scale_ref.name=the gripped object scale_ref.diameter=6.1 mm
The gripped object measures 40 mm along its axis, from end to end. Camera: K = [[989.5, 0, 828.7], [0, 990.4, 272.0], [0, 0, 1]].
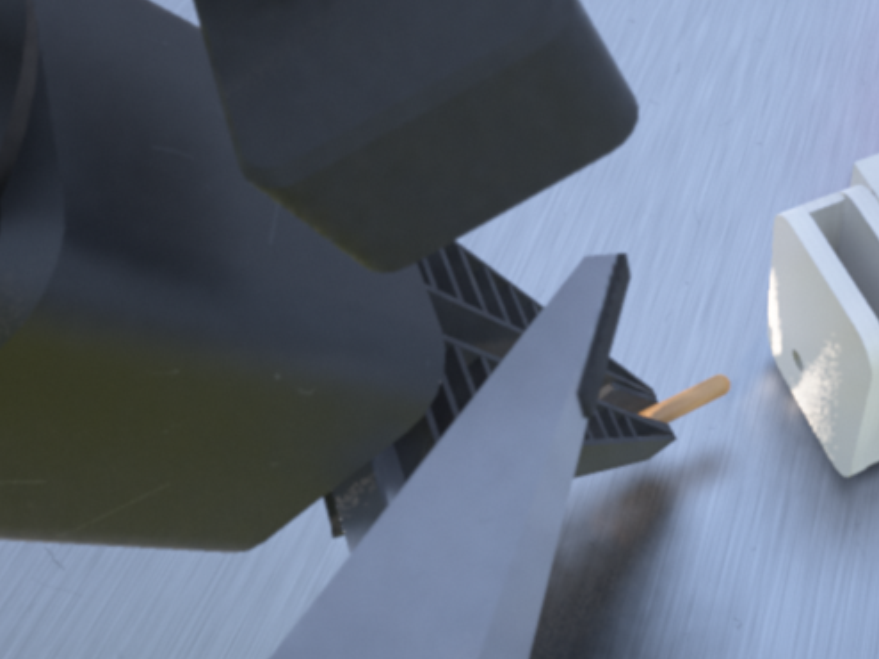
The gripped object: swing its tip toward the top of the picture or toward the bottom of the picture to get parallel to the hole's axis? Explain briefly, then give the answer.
Tip at x=729, y=380
20 mm back along its center line: x=663, y=413
If it were straight, that would be at x=661, y=408
The difference has a component of 5.0 px toward the bottom of the picture
At about 3.71 px/mm, that's 5.0 / 3.71 = 1.3 mm
Its rear end leans asin(1.3 / 20) = 4° that way, so its tip points toward the top of the picture
Answer: down
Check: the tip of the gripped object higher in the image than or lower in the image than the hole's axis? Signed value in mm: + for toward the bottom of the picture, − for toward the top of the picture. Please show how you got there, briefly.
Tip at x=729, y=380, hole at x=797, y=360
Gap along the axis ≈ 20.7 mm
Pushed straight in, it lands at x=795, y=352
Its miss has a component of 8.2 px toward the top of the picture
Scale that way ≈ 3.53 px/mm
Offset = 8.2 / 3.53 = 2.3 mm
Answer: -2.3
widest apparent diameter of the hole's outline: 25 px
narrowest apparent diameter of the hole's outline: 7 px
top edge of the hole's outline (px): x=793, y=349
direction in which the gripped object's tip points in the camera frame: [0.85, -0.40, 0.35]
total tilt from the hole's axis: 4°
